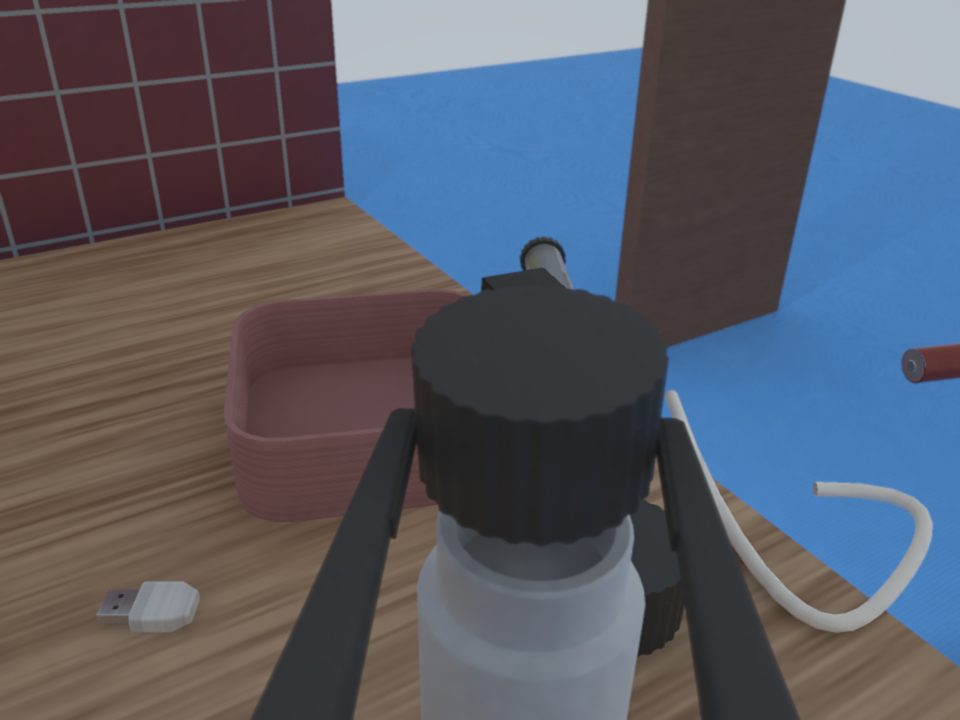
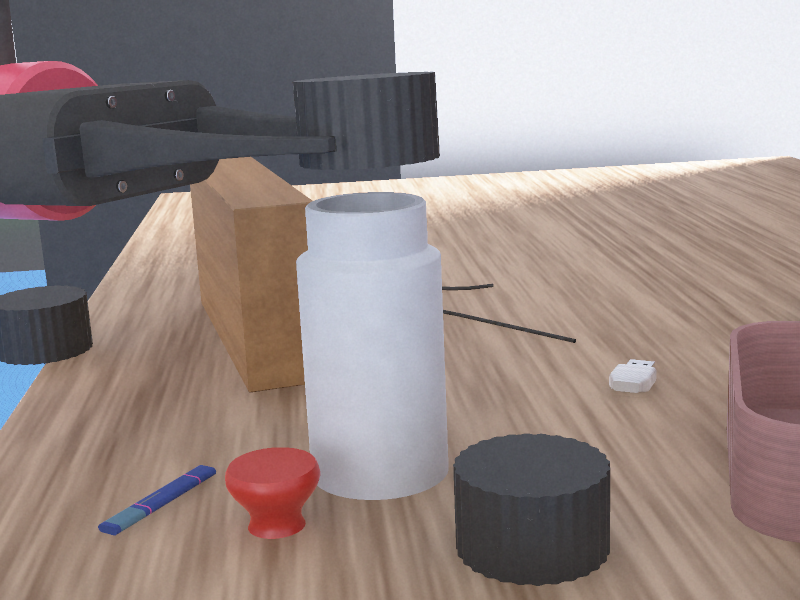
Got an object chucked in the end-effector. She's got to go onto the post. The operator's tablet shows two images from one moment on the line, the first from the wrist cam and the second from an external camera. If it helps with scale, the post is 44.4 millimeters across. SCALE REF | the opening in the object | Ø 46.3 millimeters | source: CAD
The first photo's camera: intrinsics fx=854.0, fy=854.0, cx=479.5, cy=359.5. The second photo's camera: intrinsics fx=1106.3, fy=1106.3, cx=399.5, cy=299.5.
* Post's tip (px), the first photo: [534, 521]
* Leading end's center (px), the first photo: [535, 461]
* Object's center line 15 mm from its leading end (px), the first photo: [536, 405]
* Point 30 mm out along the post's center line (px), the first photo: [541, 411]
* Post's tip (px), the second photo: [365, 202]
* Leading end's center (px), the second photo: [369, 160]
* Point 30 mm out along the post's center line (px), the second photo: [361, 119]
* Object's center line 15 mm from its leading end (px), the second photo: [366, 119]
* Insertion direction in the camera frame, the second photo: [0.05, 0.96, 0.27]
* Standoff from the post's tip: 15.2 mm
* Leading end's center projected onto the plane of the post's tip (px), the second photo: [372, 202]
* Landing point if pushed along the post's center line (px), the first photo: [531, 514]
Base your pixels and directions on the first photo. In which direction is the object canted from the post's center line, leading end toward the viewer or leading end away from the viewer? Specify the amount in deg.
Away, 2°
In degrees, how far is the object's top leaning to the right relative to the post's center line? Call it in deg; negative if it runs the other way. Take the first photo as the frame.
-1
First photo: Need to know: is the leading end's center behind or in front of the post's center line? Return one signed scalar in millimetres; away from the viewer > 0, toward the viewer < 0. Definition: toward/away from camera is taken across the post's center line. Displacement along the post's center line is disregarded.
2.3
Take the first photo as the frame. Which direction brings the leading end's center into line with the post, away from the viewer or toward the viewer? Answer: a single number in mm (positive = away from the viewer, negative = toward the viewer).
-2.3
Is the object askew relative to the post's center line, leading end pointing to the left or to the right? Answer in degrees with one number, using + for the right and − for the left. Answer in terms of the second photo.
1
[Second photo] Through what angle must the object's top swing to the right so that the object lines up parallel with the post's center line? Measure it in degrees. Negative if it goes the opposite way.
1
